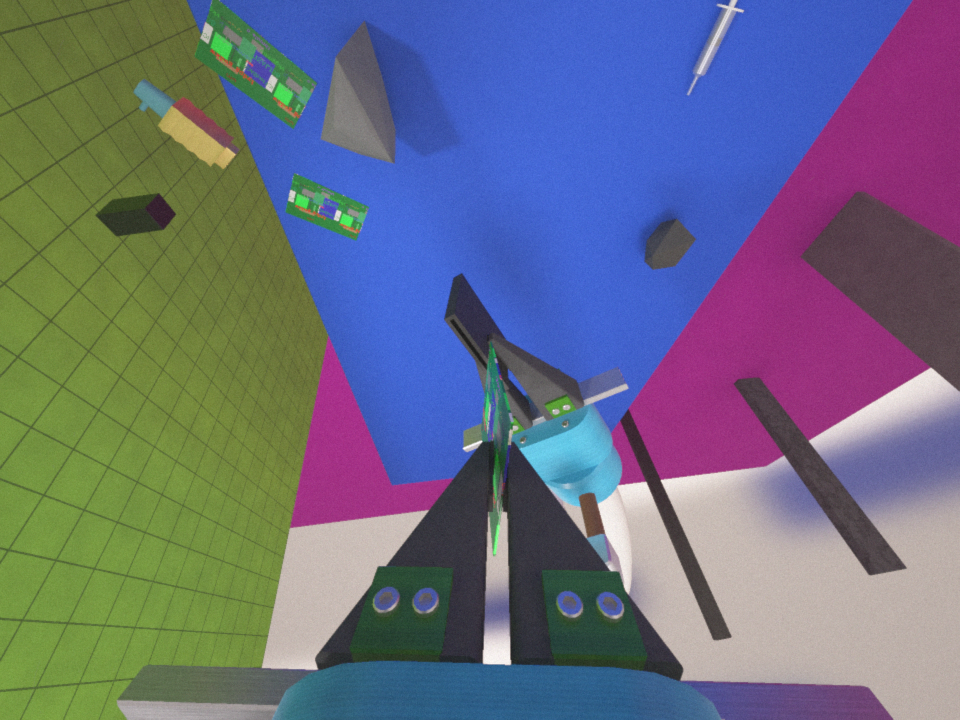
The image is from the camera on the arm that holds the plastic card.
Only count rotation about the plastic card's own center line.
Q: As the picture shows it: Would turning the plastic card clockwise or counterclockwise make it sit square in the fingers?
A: counterclockwise
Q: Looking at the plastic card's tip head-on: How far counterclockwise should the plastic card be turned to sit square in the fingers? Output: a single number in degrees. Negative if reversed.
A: -5.8
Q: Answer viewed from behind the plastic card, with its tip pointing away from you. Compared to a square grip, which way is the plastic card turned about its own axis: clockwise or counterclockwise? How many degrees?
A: 5.8° clockwise
